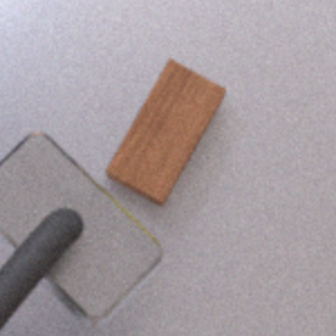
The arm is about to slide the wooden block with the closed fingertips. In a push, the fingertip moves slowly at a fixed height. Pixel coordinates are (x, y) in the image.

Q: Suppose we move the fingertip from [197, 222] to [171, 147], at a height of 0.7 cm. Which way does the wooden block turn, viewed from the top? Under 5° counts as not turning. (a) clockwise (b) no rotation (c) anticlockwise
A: a
